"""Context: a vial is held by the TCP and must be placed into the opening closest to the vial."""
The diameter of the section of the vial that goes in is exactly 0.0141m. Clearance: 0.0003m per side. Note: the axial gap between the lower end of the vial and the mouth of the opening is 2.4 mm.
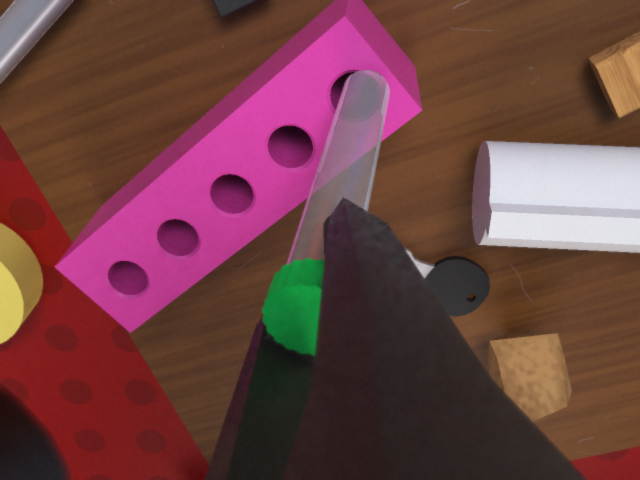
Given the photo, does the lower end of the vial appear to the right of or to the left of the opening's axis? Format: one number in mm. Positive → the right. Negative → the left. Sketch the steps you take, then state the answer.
Tip at [366, 90], opening at [353, 96]
Gap along the axis ≈ 2.4 mm
Pushed straight in, it lands at [366, 88]
Its miss has a component of 12.4 px to the right
Scale that way ≈ 3.29 px/mm
Offset = 12.4 / 3.29 = 3.8 mm
Answer: 3.8
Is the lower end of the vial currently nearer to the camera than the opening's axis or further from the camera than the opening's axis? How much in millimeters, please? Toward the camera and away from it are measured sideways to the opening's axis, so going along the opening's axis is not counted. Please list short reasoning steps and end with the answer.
Tip at [366, 90], opening at [353, 96]
Gap along the axis ≈ 2.4 mm
Pushed straight in, it lands at [366, 88]
Its miss has a component of 9.0 px nearer to the camera
Scale that way ≈ 3.2 px/mm
Offset = 9.0 / 3.2 = 2.8 mm
Answer: nearer, 2.8 mm
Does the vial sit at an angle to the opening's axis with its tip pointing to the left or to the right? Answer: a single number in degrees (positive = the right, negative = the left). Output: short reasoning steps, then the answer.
Tip at [366, 90]
50 mm back along its center line: [345, 175]
If it were straight, that would be at [363, 153]
The difference has a component of 17.0 px to the left
At about 4.13 px/mm, that's 17.0 / 4.13 = 4.1 mm
Its back end leans asin(4.1 / 50) = 5° that way, so its tip points to the right
Answer: 5
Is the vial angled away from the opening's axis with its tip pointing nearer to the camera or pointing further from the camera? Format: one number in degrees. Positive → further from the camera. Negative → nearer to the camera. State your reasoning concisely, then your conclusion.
Tip at [366, 90]
50 mm back along its center line: [345, 175]
If it were straight, that would be at [363, 153]
The difference has a component of 24.6 px further from the camera
At about 3.83 px/mm, that's 24.6 / 3.83 = 6.4 mm
Its back end leans asin(6.4 / 50) = 7° that way, so its tip points nearer to the camera
Answer: -7
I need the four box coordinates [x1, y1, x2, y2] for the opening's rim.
[330, 73, 377, 119]
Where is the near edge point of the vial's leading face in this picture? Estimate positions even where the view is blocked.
[368, 70]
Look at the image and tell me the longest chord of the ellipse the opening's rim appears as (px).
48 px
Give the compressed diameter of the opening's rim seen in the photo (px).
46 px
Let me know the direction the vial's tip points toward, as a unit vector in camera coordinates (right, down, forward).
[0.16, -0.58, 0.80]
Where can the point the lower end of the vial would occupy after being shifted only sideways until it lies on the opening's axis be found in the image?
[353, 99]
